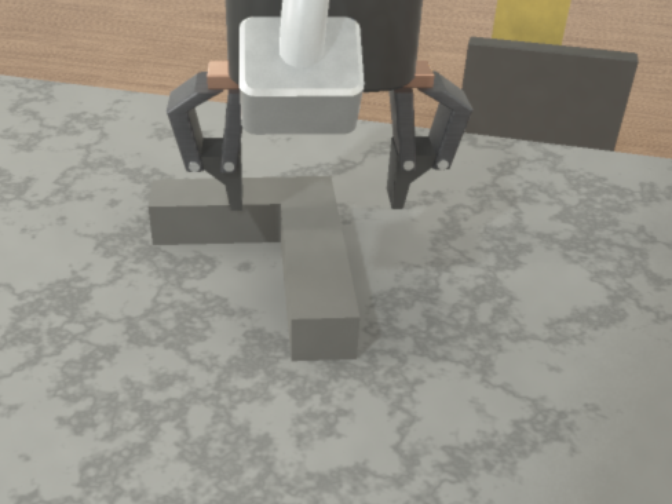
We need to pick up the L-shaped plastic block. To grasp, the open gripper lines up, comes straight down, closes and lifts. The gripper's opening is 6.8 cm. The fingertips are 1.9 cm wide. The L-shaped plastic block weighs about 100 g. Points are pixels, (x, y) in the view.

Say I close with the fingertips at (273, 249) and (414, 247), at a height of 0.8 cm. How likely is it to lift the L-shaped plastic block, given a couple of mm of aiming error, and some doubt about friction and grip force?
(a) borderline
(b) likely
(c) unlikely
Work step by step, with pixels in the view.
Way in: clear.
The fingers overlap it by 1.4 cm from their tips.
Width at the pads: 2.6 cm
Once gripped, the pads press on it head-on.
Weight: about 100 g
Center of mass: (277, 240), 1.5 cm horizontally from the middle of where it's gripped
The pads can hold that.
Answer: b
